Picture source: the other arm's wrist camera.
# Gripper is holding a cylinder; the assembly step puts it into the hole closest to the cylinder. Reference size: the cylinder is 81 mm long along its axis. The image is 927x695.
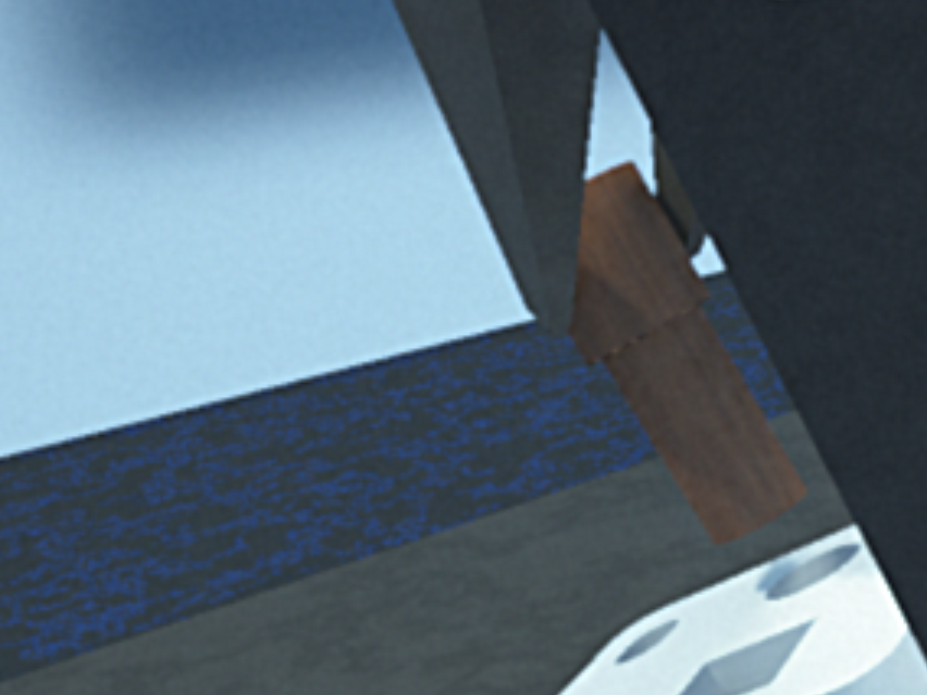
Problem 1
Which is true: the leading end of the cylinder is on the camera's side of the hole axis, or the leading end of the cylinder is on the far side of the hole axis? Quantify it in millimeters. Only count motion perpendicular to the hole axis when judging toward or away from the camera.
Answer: Can't tell exactly from this view: somewhere between 6 mm to the far side and 21 mm to the far side. I'd look again from closer, or from another side.

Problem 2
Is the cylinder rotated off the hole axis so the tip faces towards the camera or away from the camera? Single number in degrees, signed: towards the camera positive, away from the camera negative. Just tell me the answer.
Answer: -0.3

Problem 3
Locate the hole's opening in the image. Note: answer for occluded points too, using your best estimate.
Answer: (812, 571)

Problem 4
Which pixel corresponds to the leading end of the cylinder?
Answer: (760, 516)

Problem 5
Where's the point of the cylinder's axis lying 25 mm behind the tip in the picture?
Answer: (704, 423)

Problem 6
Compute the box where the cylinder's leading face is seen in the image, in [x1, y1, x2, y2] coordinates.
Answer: [713, 488, 807, 544]

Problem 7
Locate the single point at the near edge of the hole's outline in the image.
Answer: (819, 582)

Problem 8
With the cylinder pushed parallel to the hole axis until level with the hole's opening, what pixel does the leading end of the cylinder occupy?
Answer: (793, 572)
